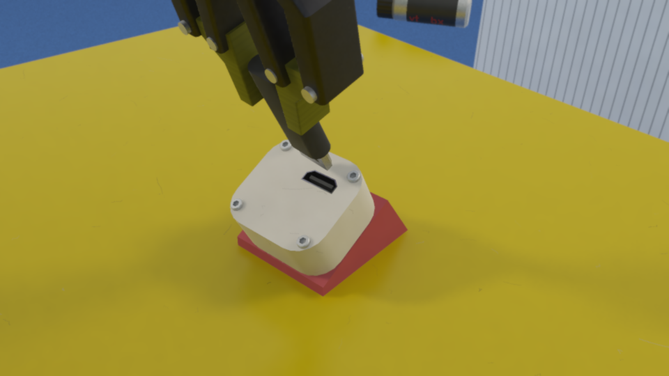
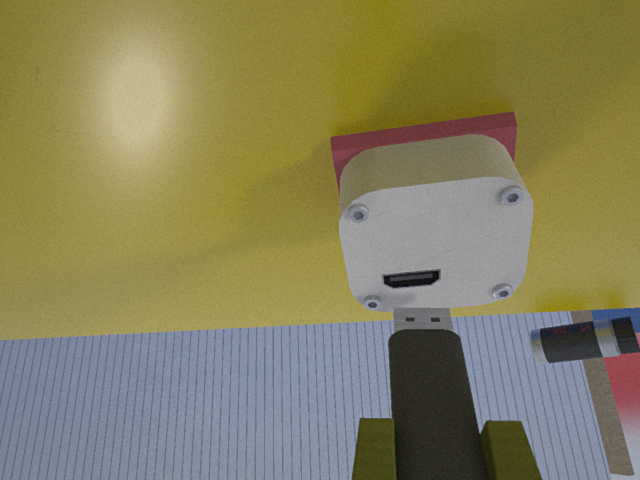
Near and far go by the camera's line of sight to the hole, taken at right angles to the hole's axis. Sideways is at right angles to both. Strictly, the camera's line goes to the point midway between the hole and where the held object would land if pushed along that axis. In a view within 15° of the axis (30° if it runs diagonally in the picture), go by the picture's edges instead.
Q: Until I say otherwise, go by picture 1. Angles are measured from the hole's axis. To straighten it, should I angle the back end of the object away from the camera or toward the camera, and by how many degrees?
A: Away from the camera, 2 degrees
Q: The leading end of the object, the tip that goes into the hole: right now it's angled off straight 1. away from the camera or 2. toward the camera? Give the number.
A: 1
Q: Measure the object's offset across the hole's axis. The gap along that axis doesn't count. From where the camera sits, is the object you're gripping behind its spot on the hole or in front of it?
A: Behind
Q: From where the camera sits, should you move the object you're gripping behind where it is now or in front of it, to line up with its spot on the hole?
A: In front
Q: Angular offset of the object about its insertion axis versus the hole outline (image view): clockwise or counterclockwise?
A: clockwise
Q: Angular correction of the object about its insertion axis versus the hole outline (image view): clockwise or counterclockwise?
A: counterclockwise
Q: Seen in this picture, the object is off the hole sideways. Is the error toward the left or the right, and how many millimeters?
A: Toward the right, 3 mm
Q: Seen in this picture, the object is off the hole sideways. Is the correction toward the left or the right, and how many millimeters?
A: Toward the left, 3 mm
